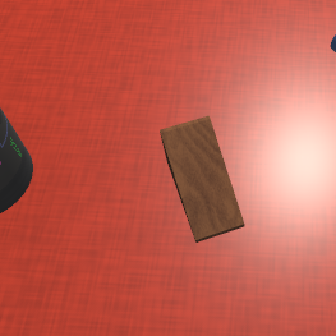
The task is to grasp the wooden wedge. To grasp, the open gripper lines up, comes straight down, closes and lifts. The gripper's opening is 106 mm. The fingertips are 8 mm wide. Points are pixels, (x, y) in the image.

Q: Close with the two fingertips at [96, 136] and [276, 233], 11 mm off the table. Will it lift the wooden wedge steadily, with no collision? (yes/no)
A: no
